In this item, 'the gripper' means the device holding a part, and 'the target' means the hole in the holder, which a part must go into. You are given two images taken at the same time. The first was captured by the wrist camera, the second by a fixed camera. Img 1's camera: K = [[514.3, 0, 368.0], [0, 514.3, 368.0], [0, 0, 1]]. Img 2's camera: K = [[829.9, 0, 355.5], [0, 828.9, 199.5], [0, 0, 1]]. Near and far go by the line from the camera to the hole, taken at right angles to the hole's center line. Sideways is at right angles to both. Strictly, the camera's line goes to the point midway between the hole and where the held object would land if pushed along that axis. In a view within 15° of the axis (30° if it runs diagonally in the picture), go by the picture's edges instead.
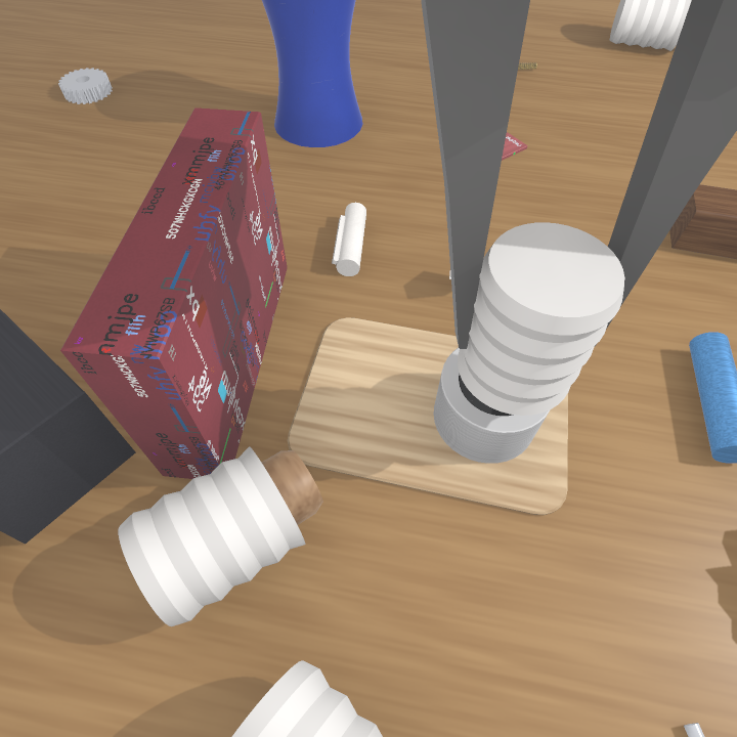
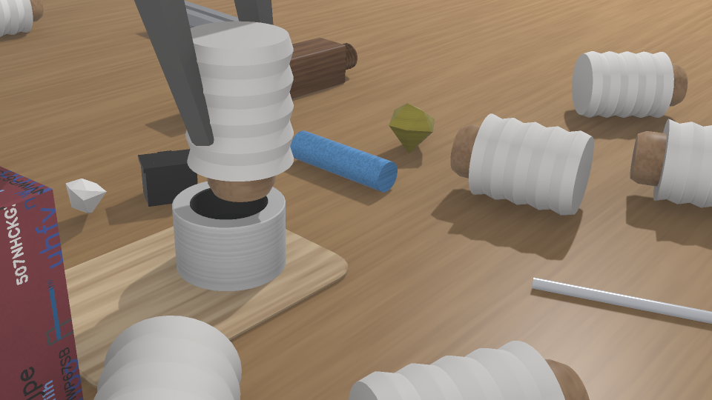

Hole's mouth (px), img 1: (497, 382)

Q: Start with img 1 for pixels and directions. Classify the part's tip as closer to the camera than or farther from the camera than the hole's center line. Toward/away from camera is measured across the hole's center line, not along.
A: Closer

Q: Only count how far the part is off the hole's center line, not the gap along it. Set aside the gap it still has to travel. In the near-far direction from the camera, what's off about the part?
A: It's too near the camera.
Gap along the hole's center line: 0.58 cm
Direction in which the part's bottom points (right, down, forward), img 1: [-0.01, 0.57, 0.82]
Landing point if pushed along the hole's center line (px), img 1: (502, 394)

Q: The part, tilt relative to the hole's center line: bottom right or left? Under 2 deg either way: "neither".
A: neither
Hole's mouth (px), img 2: (229, 201)
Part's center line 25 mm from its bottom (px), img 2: (239, 122)
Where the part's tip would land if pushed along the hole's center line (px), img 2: (242, 204)
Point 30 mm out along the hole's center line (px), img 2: (225, 121)
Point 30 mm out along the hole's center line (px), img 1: (518, 328)
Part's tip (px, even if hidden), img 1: (506, 385)
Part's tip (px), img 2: (241, 189)
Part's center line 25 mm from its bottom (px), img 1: (525, 339)
